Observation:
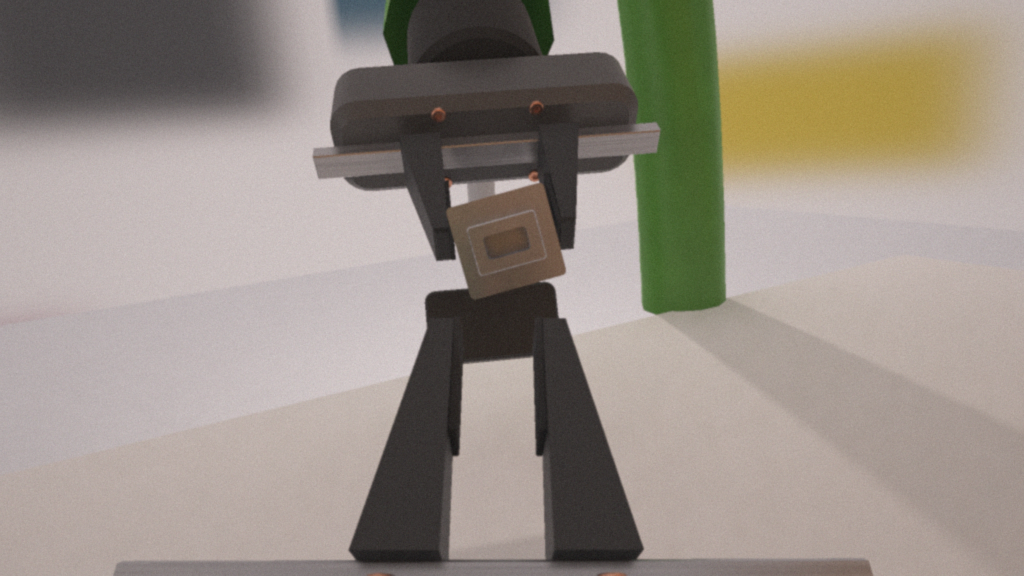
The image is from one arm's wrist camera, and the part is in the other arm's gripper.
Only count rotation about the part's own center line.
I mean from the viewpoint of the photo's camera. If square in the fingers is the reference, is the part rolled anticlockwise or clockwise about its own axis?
Anticlockwise

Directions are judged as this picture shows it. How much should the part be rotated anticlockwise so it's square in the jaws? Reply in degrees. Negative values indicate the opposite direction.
-11

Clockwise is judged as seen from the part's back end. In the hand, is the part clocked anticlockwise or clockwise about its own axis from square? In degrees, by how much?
Clockwise, 11 degrees

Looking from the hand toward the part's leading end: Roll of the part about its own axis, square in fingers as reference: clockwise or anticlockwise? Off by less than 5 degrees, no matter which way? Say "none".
Clockwise
